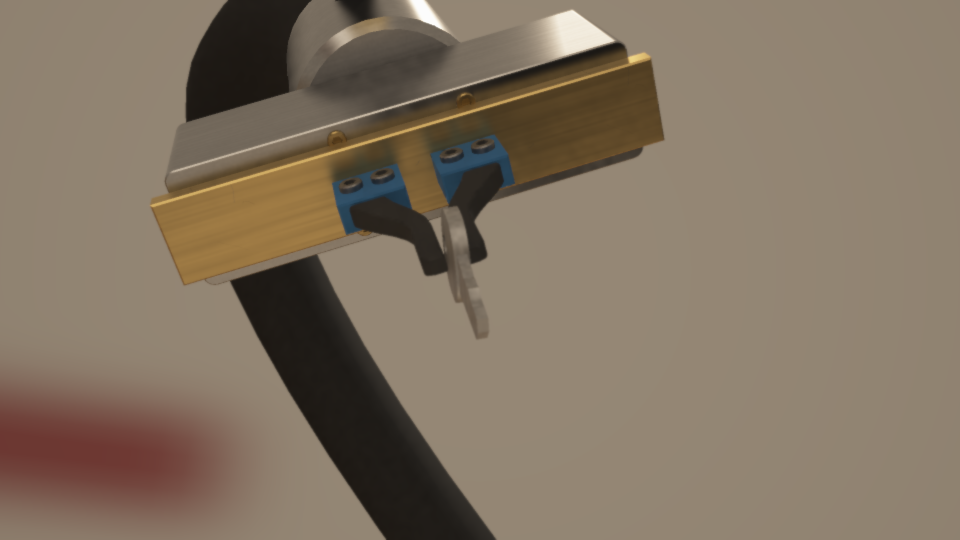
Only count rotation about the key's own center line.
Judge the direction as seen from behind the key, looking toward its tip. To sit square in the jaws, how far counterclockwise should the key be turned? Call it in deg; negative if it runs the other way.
-9.2

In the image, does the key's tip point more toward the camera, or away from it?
toward

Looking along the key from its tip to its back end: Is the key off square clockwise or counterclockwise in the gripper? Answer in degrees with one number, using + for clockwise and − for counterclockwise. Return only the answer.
9.2

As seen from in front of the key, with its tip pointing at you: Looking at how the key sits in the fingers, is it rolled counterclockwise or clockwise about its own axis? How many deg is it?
clockwise, 9.2°
